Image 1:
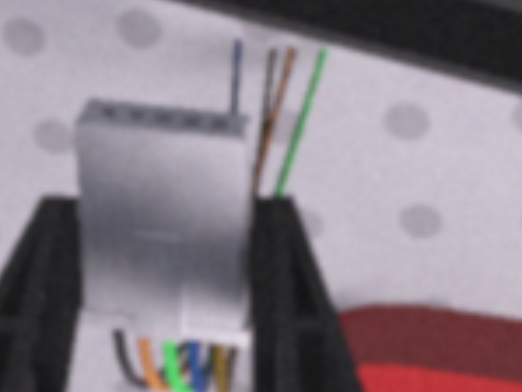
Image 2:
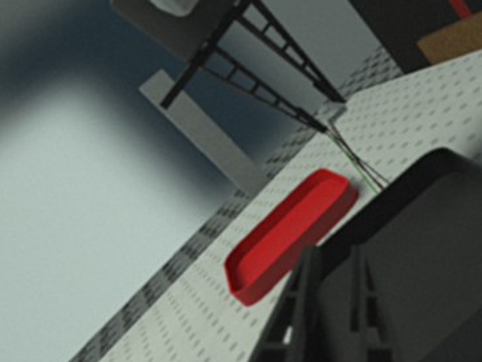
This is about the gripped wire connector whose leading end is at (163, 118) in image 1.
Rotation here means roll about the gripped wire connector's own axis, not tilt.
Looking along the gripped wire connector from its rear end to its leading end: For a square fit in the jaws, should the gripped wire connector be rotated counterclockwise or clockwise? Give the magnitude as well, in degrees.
11 degrees clockwise
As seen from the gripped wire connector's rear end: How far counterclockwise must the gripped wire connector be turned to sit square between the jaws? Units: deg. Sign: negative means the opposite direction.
-11
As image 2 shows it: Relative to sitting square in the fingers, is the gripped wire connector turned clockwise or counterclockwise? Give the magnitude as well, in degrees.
11 degrees clockwise
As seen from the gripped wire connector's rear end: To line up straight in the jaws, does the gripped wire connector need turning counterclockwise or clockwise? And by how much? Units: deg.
11 degrees clockwise
